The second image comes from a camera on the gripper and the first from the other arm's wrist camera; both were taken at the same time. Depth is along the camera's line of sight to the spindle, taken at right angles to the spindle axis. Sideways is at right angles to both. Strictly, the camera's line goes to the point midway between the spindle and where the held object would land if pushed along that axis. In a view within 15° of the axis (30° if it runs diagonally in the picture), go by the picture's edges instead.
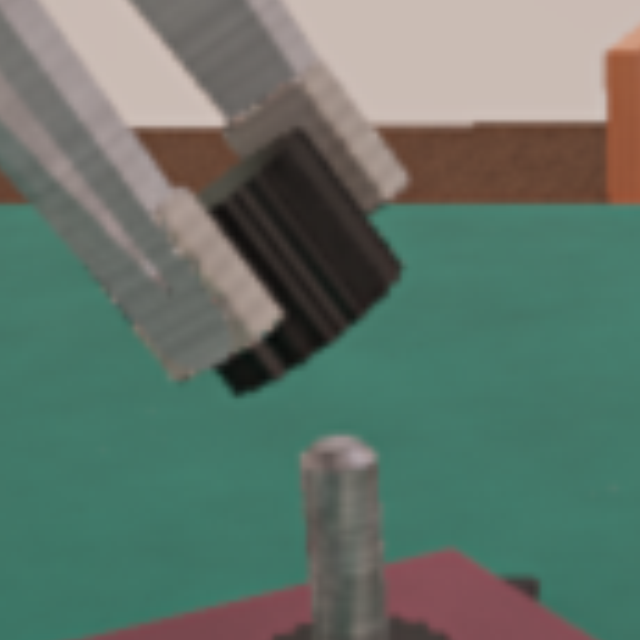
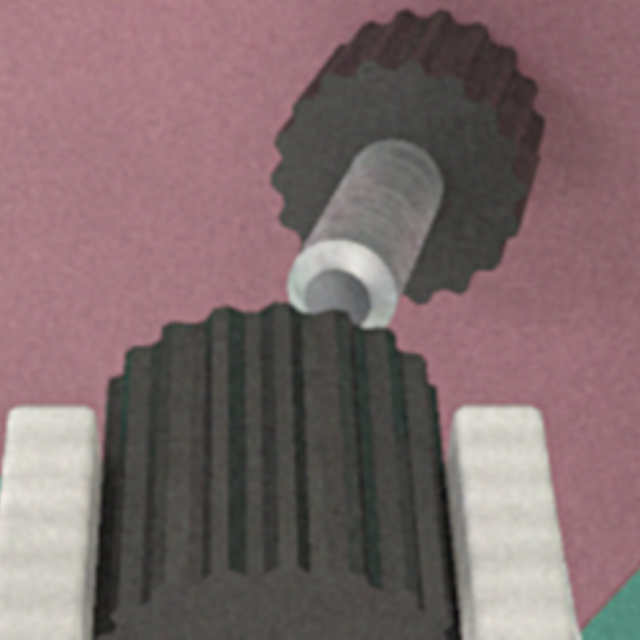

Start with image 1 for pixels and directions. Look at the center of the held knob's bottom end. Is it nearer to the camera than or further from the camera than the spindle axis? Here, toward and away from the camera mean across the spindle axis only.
Further

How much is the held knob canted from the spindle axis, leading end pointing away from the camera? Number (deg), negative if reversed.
-4

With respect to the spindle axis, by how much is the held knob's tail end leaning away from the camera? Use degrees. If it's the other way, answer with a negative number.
4

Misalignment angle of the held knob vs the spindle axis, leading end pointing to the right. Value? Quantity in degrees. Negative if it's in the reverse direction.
32

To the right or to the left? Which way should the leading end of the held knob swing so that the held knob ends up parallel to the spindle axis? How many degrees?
Left, 32°
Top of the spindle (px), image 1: [336, 444]
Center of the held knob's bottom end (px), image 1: [317, 330]
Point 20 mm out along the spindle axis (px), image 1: [322, 256]
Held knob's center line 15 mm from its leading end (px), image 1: [229, 214]
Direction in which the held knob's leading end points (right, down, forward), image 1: [0.60, 0.76, 0.25]
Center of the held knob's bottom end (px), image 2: [271, 402]
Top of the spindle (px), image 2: [337, 300]
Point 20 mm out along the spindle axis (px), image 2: [270, 434]
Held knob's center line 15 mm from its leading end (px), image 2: [275, 618]
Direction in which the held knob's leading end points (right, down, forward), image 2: [0.00, -0.67, 0.75]
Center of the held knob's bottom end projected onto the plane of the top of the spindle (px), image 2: [309, 329]
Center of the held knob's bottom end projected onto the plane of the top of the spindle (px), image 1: [326, 435]
